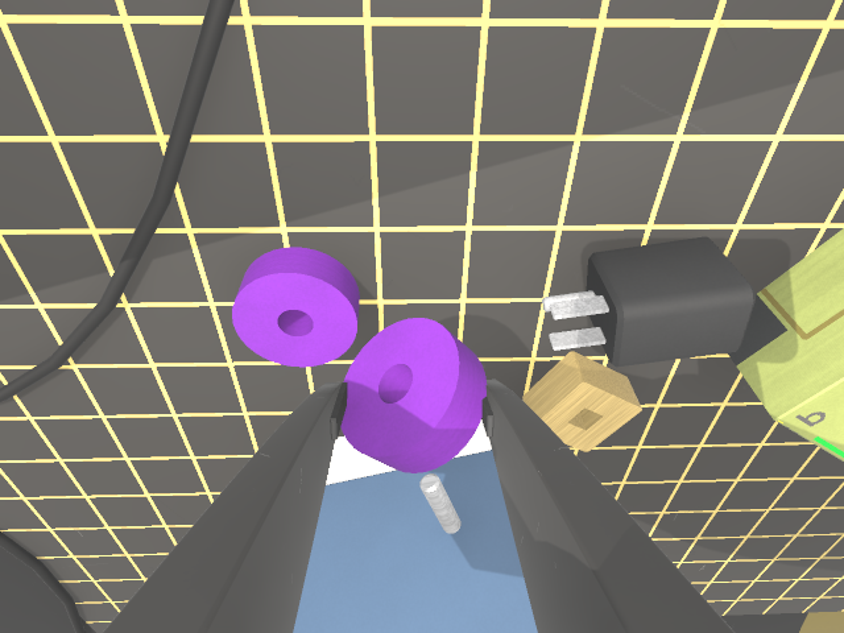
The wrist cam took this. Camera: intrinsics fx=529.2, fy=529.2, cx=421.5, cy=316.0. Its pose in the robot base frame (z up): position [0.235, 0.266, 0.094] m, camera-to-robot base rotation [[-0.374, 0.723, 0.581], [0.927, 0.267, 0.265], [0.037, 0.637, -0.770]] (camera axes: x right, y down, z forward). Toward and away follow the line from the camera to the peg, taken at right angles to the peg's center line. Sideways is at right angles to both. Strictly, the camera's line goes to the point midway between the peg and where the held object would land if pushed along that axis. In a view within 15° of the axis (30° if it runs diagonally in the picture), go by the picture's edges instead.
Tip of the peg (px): (428, 481)
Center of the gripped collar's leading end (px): (425, 403)
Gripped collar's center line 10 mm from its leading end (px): (404, 389)
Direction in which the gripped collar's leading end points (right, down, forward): [0.57, 0.48, 0.67]
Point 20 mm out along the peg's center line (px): (408, 442)
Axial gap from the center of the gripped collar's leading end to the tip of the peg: 26.4 mm
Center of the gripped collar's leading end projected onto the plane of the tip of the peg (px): (450, 457)
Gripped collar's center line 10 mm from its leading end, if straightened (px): (415, 379)
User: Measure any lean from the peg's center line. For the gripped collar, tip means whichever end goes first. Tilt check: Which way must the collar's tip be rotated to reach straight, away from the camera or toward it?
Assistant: The tip must be rotated 5° toward the camera.
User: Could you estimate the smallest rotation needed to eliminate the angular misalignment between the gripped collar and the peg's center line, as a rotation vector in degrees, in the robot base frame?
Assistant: [7, -9, -18]
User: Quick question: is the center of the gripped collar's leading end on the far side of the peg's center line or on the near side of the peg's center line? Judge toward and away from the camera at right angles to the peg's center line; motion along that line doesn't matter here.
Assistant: Far side
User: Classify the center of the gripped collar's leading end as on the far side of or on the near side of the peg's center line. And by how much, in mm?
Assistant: 4.0 mm to the far side
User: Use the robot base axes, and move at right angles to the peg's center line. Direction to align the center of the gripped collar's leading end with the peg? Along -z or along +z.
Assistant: +z
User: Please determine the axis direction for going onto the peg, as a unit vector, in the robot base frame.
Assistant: [0.78, 0.63, 0.00]
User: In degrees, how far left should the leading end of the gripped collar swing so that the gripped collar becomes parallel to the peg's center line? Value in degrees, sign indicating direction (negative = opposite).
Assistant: 21
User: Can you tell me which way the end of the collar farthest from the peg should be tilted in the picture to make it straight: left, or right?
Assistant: Right
